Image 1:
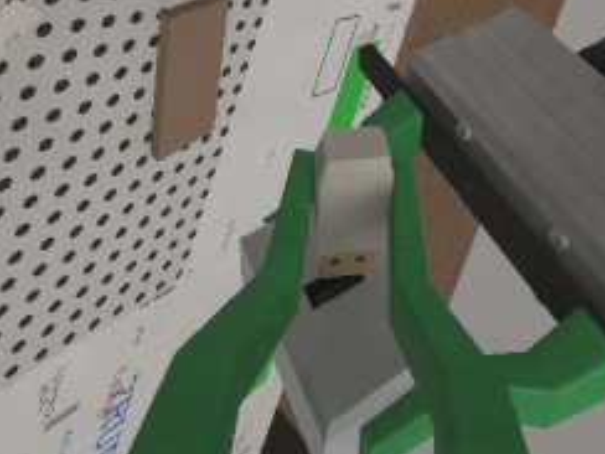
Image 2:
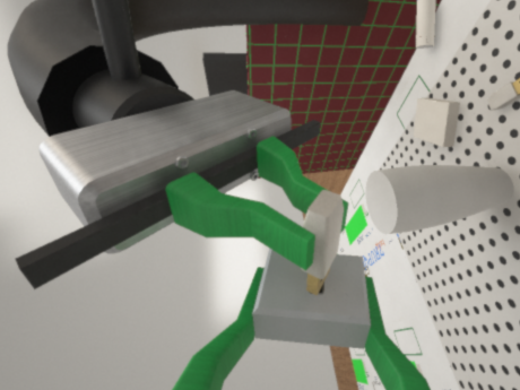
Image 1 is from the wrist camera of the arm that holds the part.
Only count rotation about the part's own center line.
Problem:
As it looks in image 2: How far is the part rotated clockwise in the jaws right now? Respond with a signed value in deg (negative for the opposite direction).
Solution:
-11
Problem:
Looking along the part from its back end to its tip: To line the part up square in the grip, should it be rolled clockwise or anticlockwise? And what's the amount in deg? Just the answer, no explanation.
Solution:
11° clockwise
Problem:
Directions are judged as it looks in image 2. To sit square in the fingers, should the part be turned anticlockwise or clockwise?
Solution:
Clockwise
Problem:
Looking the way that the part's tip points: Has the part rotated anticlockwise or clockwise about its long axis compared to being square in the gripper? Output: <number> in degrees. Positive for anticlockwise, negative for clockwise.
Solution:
+11
